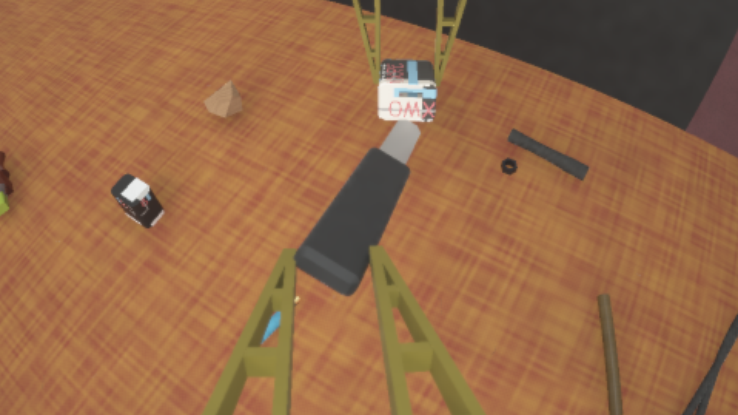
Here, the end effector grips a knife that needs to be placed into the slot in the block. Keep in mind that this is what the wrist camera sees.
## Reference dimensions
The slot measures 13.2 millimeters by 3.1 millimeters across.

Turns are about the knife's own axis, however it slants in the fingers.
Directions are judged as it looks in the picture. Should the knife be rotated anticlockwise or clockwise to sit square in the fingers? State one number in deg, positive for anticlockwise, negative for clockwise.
27
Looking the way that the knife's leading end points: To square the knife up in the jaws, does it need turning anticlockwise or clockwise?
anticlockwise
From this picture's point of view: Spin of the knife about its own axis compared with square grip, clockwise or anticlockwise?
clockwise
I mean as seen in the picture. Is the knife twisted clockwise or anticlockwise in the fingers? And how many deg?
clockwise, 27°
